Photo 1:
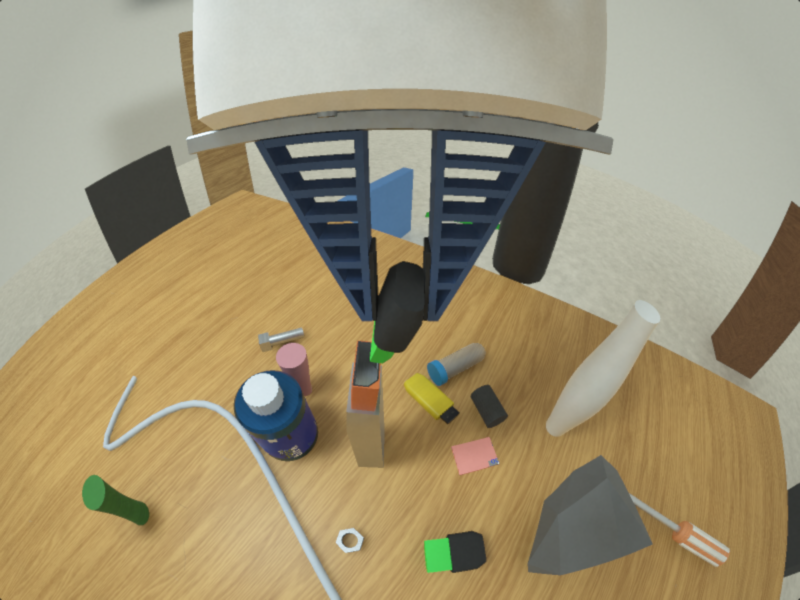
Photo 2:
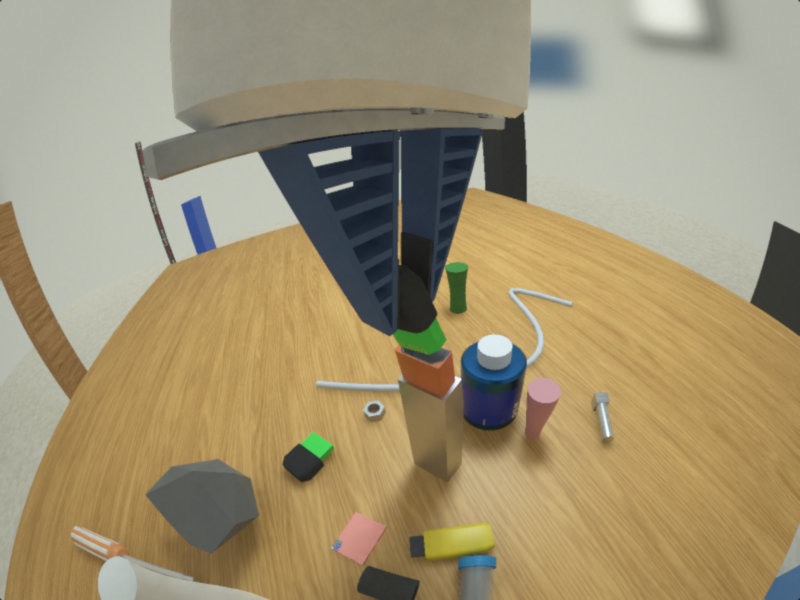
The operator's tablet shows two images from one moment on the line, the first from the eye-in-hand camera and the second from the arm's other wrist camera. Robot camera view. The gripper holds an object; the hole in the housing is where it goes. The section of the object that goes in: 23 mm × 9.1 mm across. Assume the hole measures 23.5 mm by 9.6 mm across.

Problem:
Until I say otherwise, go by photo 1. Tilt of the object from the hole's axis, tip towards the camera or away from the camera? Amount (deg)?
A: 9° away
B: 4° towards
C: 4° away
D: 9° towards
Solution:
A
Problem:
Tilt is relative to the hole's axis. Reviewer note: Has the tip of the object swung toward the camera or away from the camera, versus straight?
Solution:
The tip has swung 9° away from the camera.
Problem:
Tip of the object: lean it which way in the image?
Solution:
Right
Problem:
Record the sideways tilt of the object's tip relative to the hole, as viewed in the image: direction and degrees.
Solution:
Left, 9°
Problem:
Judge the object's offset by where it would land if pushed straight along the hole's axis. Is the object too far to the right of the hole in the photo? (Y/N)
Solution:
Y
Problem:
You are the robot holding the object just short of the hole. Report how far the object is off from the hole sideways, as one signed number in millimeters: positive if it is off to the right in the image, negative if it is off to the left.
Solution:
+5.2 mm
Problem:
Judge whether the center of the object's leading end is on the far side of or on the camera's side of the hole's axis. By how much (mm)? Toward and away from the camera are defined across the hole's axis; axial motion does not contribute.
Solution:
far side, 4.8 mm
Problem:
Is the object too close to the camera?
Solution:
No.
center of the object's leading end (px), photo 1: [382, 339]
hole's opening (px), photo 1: [367, 363]
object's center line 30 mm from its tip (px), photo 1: [402, 299]
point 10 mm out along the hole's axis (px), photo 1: [368, 350]
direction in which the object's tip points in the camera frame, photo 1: [-0.29, 0.58, 0.76]
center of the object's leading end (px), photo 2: [419, 342]
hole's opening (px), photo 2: [422, 350]
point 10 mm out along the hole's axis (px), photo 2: [419, 335]
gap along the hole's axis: 12.1 mm
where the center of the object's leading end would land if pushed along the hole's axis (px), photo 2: [424, 361]
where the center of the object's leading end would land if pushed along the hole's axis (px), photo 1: [379, 356]
